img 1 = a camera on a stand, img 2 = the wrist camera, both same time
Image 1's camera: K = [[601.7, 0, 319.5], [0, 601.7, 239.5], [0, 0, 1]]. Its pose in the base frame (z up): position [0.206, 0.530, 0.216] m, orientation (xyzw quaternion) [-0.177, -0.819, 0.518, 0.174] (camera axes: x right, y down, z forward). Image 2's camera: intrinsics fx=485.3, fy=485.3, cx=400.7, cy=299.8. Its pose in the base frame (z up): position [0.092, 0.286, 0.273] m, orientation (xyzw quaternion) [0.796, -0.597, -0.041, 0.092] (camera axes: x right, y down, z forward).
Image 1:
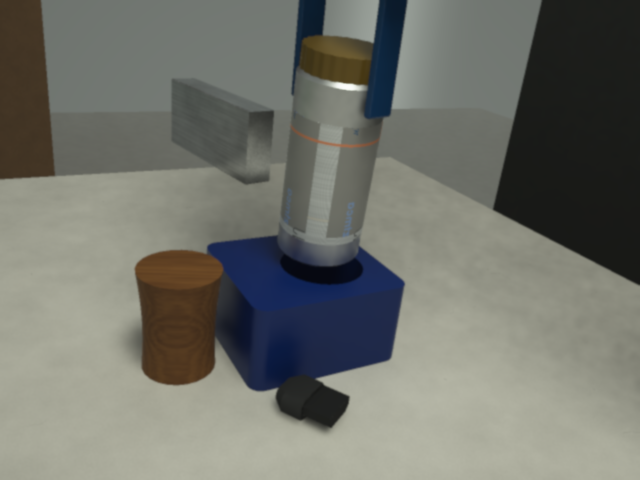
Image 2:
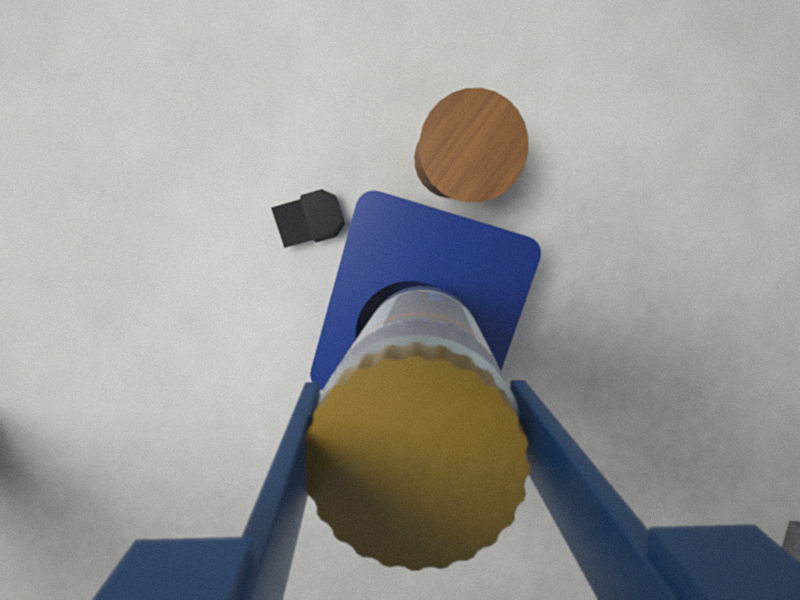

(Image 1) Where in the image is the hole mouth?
(321, 264)
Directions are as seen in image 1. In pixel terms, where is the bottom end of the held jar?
(317, 246)
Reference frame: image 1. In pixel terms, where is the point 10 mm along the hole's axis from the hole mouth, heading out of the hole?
(323, 249)
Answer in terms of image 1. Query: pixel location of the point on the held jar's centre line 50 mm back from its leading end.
(329, 168)
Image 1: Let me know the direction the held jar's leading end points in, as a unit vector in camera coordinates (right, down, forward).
[-0.13, 0.85, 0.50]
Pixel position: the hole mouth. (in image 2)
(409, 334)
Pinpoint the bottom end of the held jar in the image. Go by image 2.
(422, 340)
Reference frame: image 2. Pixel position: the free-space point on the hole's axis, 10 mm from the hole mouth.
(411, 340)
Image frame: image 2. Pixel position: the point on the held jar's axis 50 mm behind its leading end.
(420, 373)
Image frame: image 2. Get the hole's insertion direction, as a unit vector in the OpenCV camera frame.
[-0.05, -0.20, 0.98]
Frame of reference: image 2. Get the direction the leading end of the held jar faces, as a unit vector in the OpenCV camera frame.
[0.06, -0.14, 0.99]
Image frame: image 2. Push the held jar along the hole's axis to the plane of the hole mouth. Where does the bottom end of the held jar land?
(420, 334)
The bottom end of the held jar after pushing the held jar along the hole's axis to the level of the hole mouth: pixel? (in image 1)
(315, 261)
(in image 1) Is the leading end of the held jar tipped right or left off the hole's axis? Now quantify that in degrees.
left, 2°
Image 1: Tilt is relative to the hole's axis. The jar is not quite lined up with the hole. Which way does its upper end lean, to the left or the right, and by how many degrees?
To the right, 2°
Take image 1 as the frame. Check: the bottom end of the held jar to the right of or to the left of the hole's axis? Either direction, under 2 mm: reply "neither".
left
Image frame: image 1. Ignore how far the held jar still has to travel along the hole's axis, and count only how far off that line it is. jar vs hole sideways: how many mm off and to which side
3.7 mm, left
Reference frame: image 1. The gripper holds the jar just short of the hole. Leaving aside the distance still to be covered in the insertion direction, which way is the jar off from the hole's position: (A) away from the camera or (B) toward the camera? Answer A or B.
A
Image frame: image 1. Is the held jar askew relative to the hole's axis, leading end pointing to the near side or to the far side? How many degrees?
far side, 7°
